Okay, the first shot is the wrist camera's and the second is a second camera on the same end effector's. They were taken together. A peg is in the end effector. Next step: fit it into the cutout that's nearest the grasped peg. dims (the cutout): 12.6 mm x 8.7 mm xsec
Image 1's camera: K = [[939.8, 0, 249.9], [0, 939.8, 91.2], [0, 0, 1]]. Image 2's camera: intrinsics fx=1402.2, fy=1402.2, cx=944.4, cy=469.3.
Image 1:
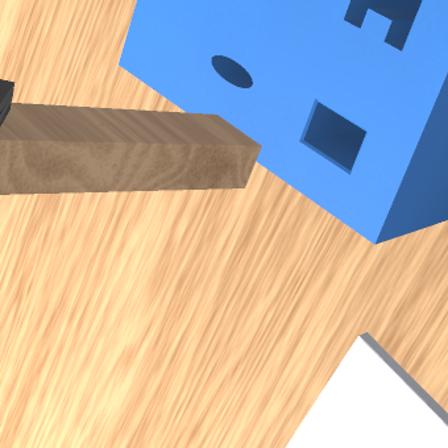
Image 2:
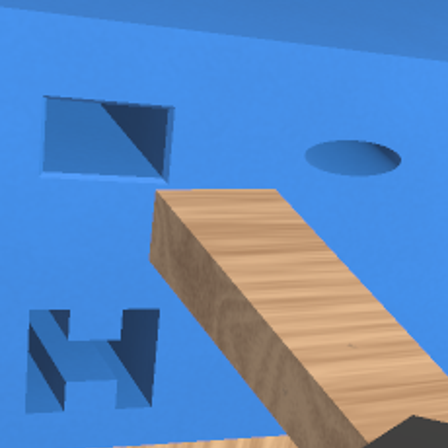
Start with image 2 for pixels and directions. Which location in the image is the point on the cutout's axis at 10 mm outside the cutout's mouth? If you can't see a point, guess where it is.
(135, 174)

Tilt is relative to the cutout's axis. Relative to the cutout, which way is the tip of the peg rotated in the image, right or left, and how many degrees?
Left, 2 degrees

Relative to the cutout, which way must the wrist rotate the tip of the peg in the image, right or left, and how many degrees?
Right, 2 degrees

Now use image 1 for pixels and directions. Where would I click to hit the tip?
(230, 150)

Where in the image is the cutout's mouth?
(332, 136)

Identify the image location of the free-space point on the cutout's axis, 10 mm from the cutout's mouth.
(302, 141)

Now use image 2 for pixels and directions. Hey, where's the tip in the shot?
(213, 224)

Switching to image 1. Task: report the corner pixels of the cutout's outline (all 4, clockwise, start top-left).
(316, 101), (365, 131), (349, 171), (302, 140)

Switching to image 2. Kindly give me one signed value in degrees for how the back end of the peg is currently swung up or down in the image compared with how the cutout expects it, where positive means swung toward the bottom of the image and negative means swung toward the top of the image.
+7°

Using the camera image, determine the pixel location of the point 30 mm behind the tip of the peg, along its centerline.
(343, 376)

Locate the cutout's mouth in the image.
(108, 141)

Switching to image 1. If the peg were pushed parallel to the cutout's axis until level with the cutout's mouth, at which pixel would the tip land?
(320, 136)

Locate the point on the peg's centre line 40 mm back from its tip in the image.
(42, 147)

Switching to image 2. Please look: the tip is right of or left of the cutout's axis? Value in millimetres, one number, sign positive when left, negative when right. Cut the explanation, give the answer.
-3.0

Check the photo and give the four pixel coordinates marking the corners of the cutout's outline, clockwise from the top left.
(47, 100), (169, 110), (163, 179), (44, 173)

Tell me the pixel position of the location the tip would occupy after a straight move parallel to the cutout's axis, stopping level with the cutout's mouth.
(133, 131)
